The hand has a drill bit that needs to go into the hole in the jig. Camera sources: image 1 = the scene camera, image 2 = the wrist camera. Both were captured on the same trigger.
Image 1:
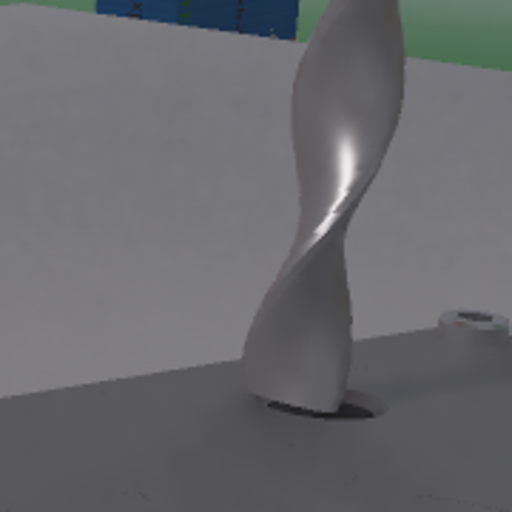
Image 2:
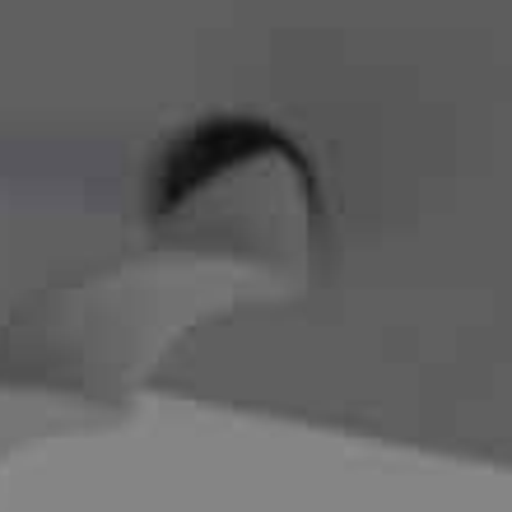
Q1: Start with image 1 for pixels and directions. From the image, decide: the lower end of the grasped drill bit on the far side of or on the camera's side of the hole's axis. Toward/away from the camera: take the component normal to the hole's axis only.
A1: Camera's side
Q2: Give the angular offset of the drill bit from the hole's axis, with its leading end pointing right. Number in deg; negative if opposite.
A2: -5
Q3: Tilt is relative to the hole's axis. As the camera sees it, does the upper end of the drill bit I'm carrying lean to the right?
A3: Yes
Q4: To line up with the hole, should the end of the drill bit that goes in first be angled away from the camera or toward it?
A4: away
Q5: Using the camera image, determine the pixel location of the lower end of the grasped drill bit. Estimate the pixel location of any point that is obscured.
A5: [288, 399]
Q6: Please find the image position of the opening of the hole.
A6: [322, 401]
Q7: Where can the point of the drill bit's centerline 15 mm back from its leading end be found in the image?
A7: [328, 194]
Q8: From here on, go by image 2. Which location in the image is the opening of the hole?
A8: [227, 196]
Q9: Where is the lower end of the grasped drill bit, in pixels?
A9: [278, 219]
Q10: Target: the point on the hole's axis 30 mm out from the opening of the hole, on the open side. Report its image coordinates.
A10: [5, 420]
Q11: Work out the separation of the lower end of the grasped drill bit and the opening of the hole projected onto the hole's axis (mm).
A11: 0
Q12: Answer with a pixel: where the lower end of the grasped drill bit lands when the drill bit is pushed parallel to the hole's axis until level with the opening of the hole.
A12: [280, 216]
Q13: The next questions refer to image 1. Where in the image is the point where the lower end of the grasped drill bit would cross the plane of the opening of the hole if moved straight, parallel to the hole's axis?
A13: [288, 404]
